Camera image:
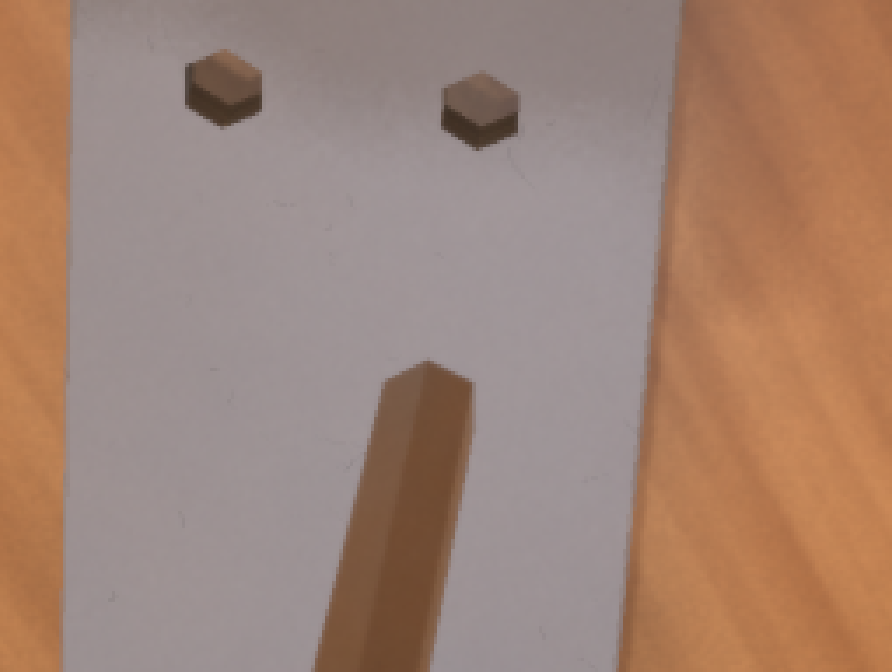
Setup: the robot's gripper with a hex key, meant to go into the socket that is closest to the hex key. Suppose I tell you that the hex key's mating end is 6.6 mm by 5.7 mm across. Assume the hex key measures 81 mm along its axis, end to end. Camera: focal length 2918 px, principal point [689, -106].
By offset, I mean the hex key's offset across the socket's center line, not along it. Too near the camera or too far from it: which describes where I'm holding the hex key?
Too near the camera.

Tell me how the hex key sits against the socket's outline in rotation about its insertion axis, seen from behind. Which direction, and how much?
Counterclockwise, 5 degrees

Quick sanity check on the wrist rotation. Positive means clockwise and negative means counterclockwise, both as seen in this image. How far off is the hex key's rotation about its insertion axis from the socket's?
-5°
